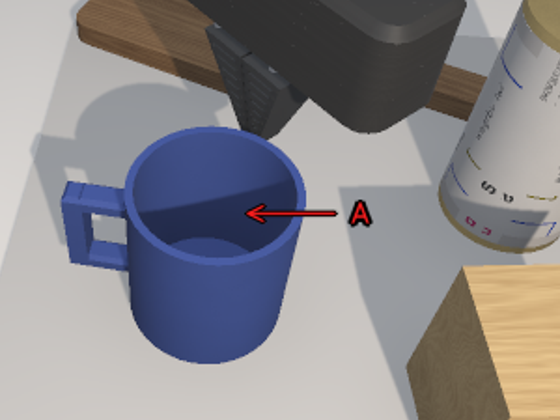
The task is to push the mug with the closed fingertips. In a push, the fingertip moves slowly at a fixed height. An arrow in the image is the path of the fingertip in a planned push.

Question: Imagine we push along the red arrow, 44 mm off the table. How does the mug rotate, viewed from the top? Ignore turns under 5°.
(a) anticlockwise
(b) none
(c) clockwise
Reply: a

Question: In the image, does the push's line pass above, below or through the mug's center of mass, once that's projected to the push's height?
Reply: Above it

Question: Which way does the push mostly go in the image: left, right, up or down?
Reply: left

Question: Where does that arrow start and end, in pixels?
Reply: From (334, 213) to (248, 213)
